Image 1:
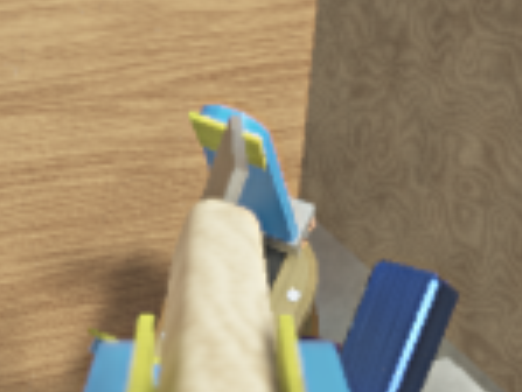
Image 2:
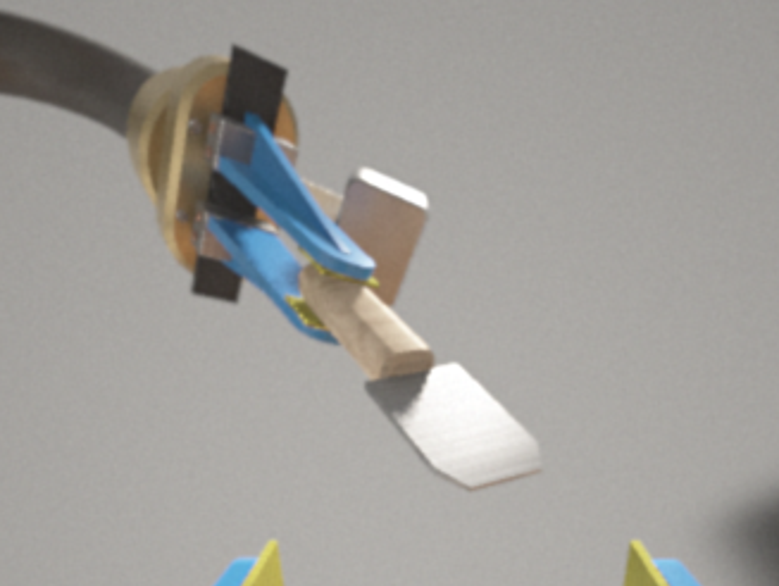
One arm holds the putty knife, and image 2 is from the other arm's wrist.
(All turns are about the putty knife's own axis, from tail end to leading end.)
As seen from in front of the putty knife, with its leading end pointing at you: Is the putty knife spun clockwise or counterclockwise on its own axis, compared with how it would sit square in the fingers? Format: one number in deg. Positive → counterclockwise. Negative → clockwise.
19
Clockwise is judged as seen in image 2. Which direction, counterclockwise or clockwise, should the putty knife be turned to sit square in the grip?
Clockwise
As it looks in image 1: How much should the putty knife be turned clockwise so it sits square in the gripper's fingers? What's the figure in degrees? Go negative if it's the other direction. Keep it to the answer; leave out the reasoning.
-19
